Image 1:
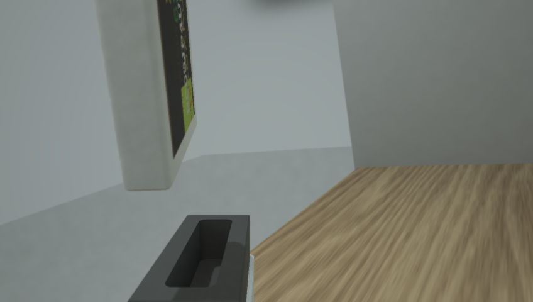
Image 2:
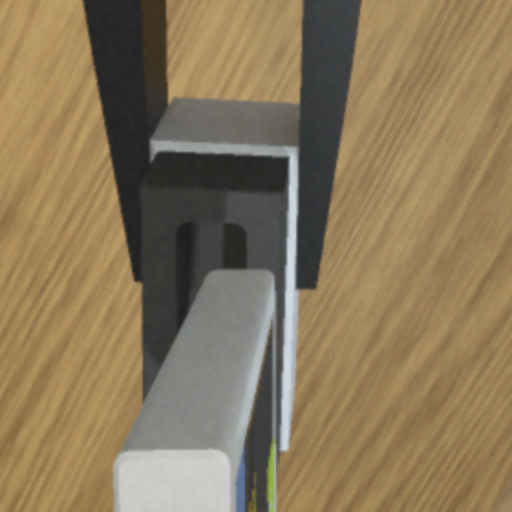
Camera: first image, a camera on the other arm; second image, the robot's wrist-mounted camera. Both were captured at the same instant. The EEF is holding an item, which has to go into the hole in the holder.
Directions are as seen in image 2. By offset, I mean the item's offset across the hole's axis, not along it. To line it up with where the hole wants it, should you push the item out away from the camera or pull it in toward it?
Push out

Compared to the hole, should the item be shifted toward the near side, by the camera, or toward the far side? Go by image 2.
Toward the far side, 7 mm.

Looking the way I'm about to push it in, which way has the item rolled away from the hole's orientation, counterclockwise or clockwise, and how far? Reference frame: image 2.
Counterclockwise, 2.9°.

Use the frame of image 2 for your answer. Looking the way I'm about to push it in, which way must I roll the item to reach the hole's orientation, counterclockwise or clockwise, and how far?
Clockwise, 2.9°.

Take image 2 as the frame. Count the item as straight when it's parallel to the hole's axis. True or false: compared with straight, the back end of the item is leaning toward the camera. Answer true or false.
true

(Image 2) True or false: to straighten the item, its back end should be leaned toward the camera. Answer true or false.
false

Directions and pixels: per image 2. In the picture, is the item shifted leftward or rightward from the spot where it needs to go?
It's shifted rightward.

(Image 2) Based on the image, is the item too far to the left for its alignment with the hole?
No
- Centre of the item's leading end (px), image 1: x=168, y=150
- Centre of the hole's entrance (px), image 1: x=205, y=245
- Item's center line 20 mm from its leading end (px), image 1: x=160, y=76
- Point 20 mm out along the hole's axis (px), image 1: x=204, y=179
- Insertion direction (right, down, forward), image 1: [0.00, 0.99, 0.12]
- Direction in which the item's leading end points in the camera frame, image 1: [0.01, 0.93, 0.36]
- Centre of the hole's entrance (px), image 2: x=210, y=353
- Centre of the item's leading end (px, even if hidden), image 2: x=241, y=430
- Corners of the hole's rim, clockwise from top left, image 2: x=175, y=220, x=247, y=224, x=242, y=475, x=176, y=472
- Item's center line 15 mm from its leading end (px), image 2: x=231, y=475
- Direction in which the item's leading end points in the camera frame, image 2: [-0.04, -0.07, 1.00]
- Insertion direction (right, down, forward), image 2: [-0.02, -0.31, 0.95]
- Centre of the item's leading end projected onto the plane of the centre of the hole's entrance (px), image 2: x=259, y=327
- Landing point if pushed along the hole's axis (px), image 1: x=172, y=253
